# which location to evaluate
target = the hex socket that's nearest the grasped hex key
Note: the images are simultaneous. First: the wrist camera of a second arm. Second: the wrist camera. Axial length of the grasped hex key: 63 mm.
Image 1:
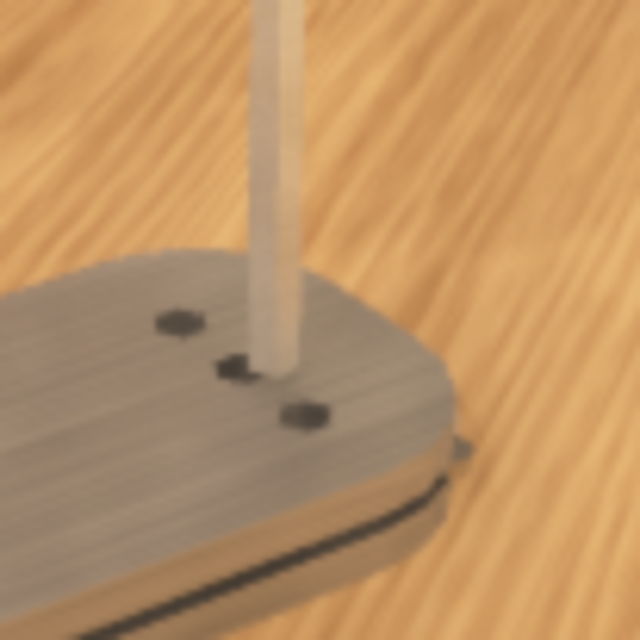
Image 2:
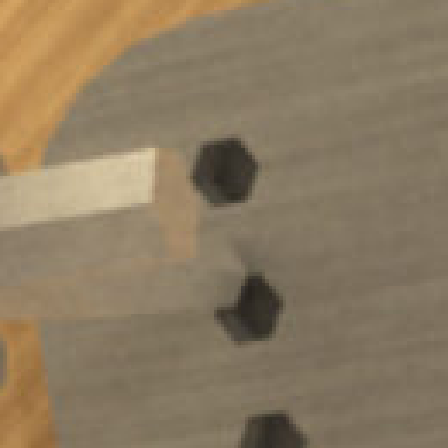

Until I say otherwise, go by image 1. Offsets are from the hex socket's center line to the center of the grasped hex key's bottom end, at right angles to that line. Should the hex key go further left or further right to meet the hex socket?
left
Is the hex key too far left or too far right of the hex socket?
right
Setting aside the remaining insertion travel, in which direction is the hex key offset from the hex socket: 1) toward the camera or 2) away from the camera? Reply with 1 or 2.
1
